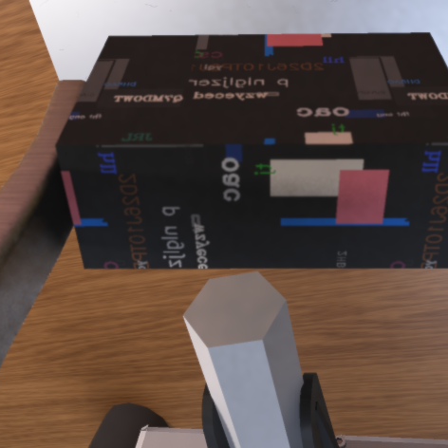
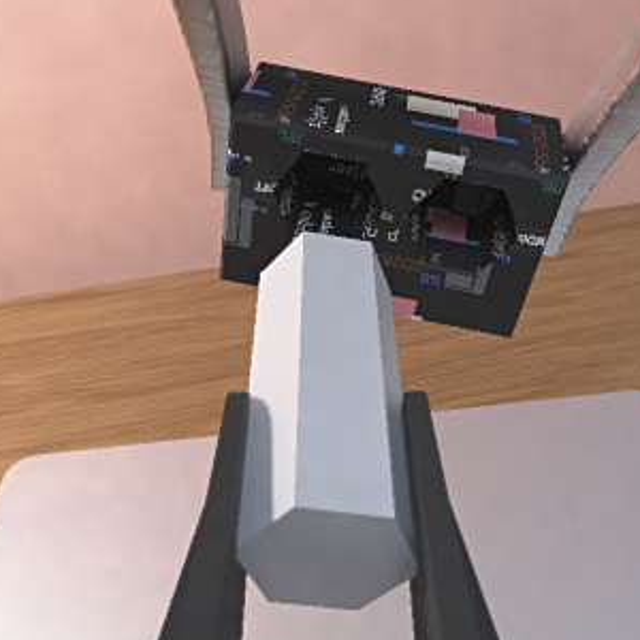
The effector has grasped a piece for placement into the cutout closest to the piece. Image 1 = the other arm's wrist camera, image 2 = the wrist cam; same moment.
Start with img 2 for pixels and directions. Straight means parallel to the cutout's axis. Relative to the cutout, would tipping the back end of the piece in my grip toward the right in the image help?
No
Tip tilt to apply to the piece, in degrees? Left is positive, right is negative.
-9°
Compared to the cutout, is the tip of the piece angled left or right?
Left.
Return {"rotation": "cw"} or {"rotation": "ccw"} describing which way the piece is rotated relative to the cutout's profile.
{"rotation": "cw"}
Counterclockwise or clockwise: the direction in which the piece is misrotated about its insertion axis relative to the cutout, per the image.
clockwise
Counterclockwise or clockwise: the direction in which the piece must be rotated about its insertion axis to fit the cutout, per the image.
counterclockwise
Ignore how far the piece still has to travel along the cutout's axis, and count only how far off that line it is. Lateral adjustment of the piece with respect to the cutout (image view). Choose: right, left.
Left
